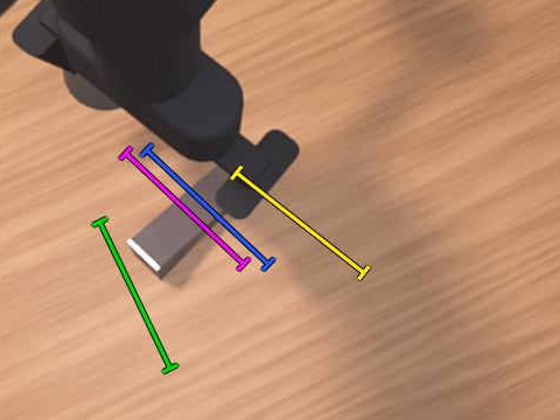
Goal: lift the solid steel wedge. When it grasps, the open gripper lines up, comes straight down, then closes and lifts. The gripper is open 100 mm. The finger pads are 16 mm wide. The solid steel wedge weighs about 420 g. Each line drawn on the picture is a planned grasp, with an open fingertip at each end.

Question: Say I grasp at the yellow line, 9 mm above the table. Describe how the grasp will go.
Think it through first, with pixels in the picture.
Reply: Open fingertips: [236, 172] and [363, 272]
Way in: a finger hits the solid steel wedge at [226, 179].
Answer: A finger hits the solid steel wedge on the way in.
